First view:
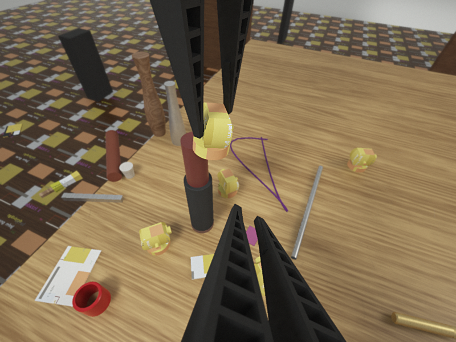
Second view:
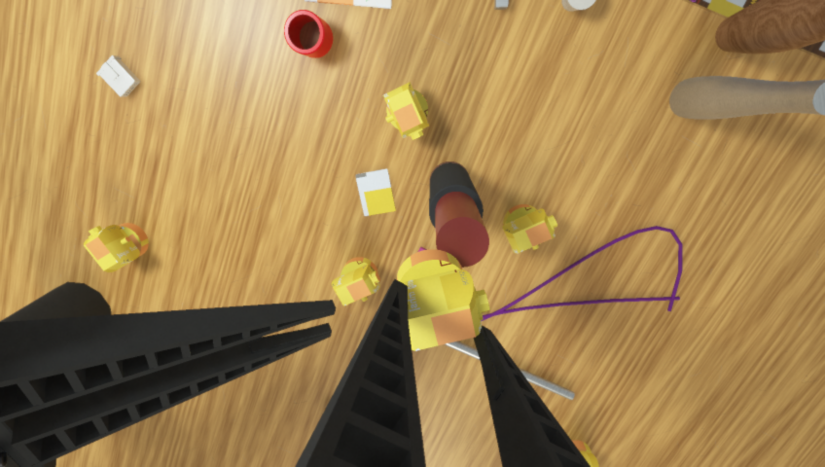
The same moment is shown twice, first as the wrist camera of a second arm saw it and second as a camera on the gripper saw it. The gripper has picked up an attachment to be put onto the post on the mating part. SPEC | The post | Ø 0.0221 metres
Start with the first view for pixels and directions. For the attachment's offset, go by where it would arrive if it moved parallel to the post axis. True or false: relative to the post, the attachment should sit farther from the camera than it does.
True

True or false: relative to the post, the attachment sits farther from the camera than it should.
False

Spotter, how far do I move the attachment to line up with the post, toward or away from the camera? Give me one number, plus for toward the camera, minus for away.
-15.4 mm

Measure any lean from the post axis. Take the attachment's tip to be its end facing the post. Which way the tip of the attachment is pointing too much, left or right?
It points too much to the left.

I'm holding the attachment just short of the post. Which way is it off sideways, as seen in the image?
Right.

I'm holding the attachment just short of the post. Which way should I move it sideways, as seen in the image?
Left.

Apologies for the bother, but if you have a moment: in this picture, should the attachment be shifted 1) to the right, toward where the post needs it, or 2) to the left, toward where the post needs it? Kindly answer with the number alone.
2

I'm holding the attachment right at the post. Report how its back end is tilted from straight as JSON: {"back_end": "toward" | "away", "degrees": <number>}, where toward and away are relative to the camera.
{"back_end": "away", "degrees": 6}

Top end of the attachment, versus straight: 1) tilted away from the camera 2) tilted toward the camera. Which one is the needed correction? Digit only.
2

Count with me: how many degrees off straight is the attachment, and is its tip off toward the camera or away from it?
6 degrees, toward the camera.
